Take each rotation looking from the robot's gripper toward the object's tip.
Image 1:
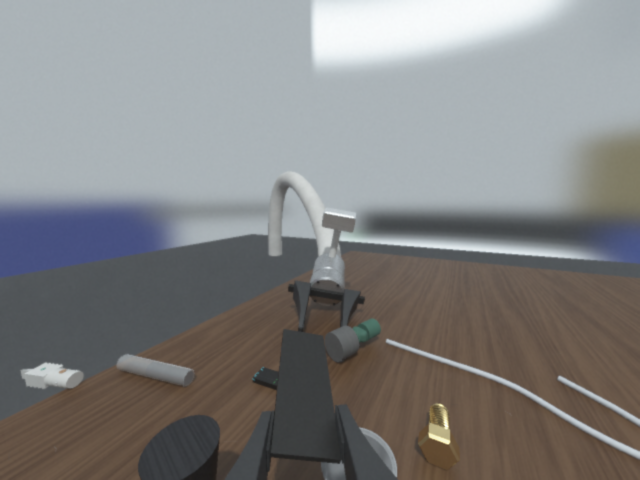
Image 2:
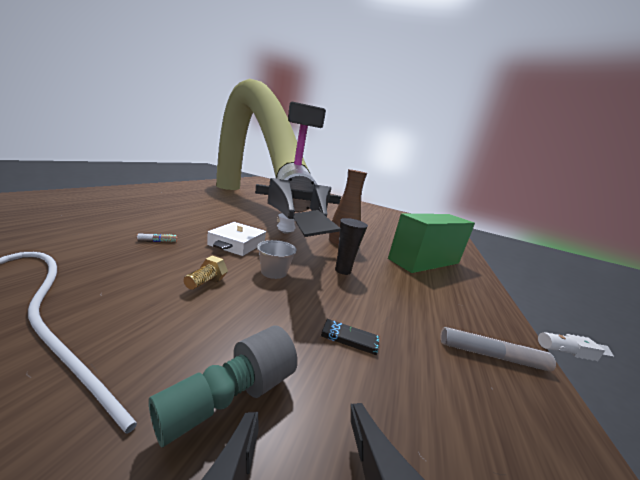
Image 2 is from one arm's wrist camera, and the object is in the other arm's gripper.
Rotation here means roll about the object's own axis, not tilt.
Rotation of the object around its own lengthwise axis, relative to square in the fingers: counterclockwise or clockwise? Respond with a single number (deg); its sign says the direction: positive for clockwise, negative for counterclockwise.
15
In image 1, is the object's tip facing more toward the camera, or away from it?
Away
